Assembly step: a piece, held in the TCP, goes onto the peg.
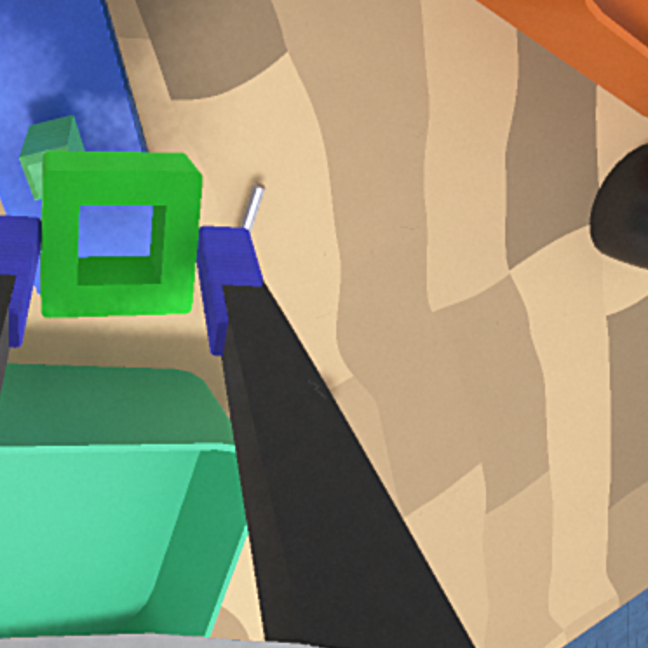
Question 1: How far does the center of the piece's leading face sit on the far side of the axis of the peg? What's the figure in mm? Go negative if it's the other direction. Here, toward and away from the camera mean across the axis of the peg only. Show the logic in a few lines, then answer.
Leading end at [113, 220], peg at [49, 176]
Gap along the axis ≈ 35.5 mm
Pushed straight on, it lands at [115, 149]
Its miss has a component of 35.6 px toward the camera
Scale that way ≈ 3.47 px/mm
Offset = 35.6 / 3.47 = 10.3 mm
Answer: -10.3
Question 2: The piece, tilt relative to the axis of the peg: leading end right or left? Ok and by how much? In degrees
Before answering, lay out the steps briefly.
Leading end at [113, 220]
10 mm back along its center line: [119, 238]
If it were straight, that would be at [112, 246]
The difference has a component of 5.7 px right
At about 5.09 px/mm, that's 5.7 / 5.09 = 1.1 mm
Its rear end leans asin(1.1 / 10) = 6° that way, so its leading end points left
Answer: 6° left
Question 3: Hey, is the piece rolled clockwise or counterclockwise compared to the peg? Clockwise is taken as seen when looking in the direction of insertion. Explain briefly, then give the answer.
Across its leading end, its midline runs from [41, 220] to [183, 219]
Matched to the peg, that would run from [44, 241] to [181, 198]
So it's rolled about 19° clockwise
Answer: Clockwise
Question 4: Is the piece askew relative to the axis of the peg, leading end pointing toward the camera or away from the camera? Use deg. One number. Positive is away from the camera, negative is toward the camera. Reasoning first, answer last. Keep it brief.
Leading end at [113, 220]
10 mm back along its center line: [119, 238]
If it were straight, that would be at [112, 246]
The difference has a component of 7.4 px toward the camera
At about 4.37 px/mm, that's 7.4 / 4.37 = 1.7 mm
Its rear end leans asin(1.7 / 10) = 10° that way, so its leading end points away from the camera
Answer: 10
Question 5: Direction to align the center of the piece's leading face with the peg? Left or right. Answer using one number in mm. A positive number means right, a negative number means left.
-15.9
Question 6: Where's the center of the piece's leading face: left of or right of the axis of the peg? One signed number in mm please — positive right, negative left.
15.9
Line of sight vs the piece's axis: 23°
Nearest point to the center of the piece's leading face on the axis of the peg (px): [32, 251]
